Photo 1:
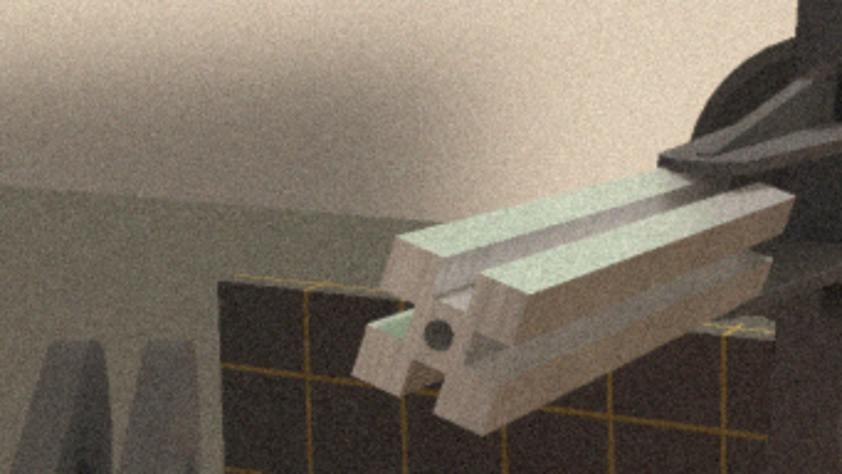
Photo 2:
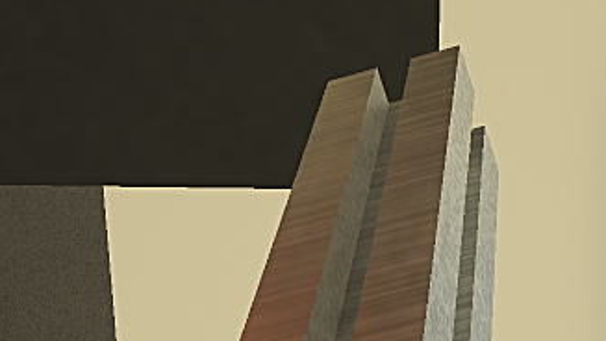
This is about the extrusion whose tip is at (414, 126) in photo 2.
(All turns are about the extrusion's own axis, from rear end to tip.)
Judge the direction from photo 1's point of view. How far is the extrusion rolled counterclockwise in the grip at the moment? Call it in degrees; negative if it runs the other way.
-16
